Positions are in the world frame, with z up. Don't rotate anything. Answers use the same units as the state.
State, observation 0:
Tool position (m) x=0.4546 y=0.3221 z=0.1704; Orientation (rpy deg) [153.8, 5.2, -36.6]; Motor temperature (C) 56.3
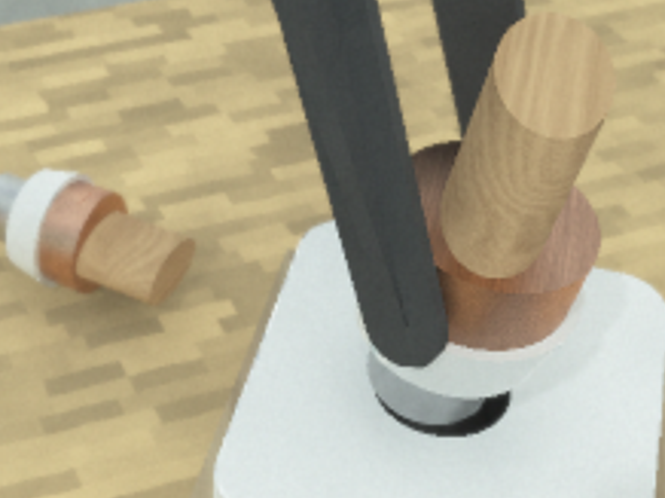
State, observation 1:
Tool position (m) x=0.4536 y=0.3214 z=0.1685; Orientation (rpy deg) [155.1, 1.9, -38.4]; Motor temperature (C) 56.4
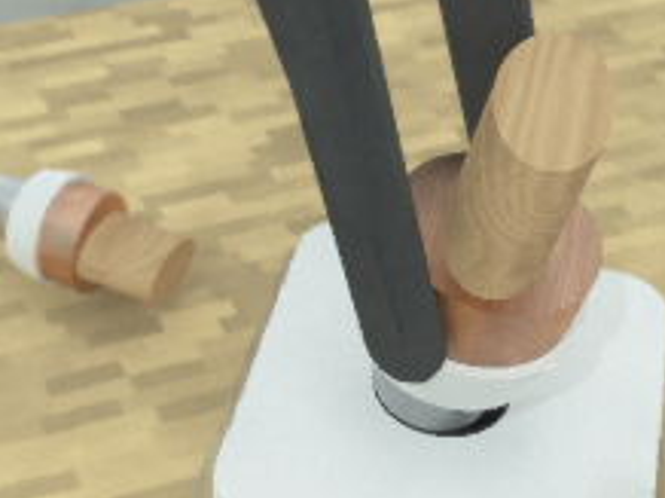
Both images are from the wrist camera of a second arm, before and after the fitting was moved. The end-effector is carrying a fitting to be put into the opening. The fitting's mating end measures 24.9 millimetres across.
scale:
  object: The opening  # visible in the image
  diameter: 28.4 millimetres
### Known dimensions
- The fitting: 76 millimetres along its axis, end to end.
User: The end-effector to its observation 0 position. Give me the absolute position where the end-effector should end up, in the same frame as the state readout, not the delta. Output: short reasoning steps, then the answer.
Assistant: Now at x=0.4536 y=0.3214 z=0.1685
Move by x=0.0010 y=0.0007 z=0.0019
x: 0.4536 + 0.0010 = 0.4546
y: 0.3214 + 0.0007 = 0.3221
z: 0.1685 + 0.0019 = 0.1704
Answer: x=0.4546 y=0.3221 z=0.1704

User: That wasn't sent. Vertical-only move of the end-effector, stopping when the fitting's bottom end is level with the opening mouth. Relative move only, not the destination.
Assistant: x=0.0000 y=0.0000 z=-0.0023
